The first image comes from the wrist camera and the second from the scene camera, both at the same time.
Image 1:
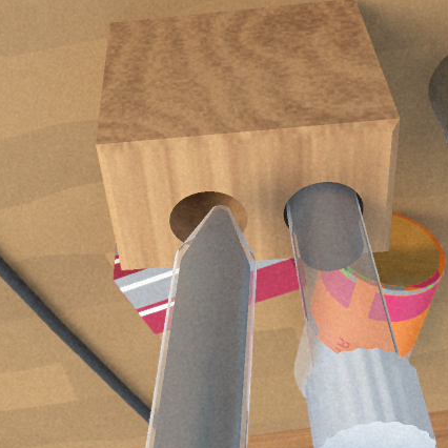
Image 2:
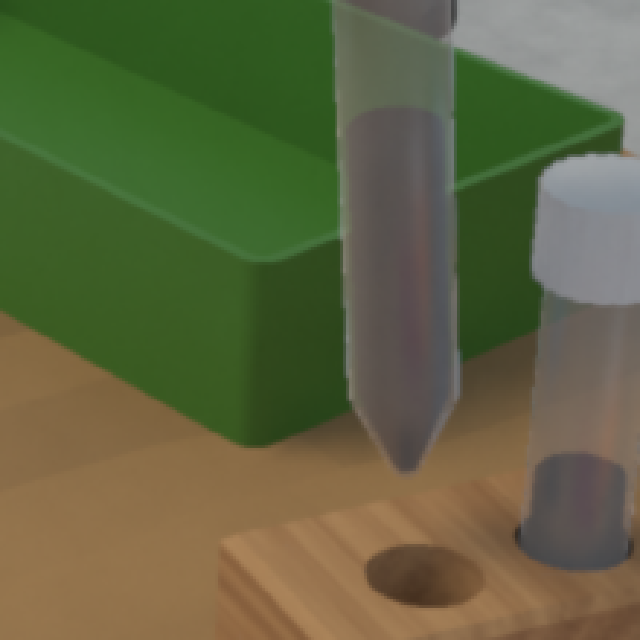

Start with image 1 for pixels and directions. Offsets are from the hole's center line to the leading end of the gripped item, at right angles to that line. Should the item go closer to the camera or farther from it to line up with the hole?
Farther

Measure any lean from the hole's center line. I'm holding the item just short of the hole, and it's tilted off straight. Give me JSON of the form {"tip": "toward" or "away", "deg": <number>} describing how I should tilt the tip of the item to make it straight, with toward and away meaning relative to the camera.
{"tip": "away", "deg": 3}

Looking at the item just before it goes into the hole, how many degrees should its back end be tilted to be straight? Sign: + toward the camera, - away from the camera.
+3°

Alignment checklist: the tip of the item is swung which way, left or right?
right
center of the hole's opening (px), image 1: (208, 220)
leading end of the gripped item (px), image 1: (221, 211)
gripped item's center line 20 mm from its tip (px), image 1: (212, 289)
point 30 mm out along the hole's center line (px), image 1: (214, 328)
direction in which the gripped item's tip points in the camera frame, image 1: [0.14, -0.66, 0.74]
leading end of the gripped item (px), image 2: (405, 470)
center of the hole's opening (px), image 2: (424, 575)
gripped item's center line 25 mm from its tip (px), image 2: (401, 329)
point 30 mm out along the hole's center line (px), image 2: (439, 395)
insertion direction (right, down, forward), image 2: [0.04, 0.88, 0.47]
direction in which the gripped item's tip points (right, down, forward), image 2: [0.15, 0.83, 0.53]
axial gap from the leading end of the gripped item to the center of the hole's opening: 10 mm
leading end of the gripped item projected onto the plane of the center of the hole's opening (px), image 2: (401, 531)
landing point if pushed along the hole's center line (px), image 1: (218, 178)

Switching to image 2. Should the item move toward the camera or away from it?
toward
